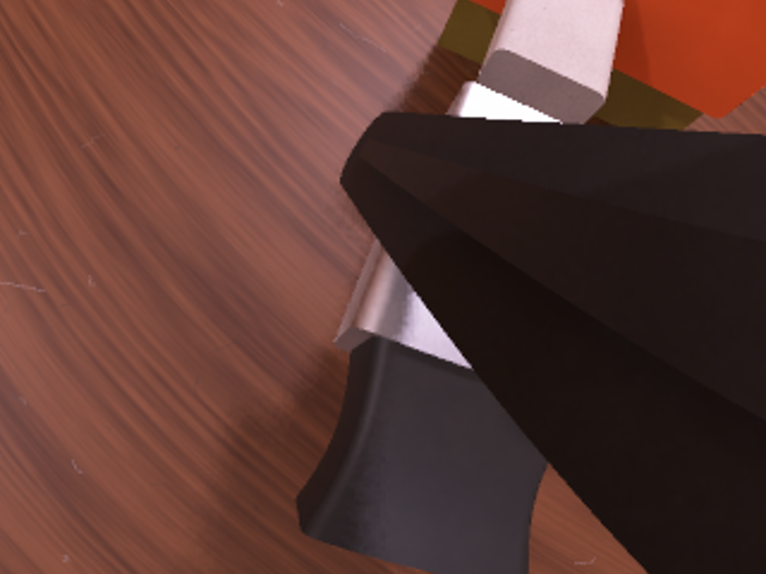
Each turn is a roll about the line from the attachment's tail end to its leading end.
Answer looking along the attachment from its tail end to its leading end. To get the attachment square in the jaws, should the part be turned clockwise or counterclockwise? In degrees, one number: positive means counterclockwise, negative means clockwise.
-17
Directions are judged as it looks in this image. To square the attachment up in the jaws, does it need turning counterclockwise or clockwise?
clockwise
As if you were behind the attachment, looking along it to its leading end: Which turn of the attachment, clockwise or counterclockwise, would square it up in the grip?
clockwise
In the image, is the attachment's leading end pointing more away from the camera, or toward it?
away
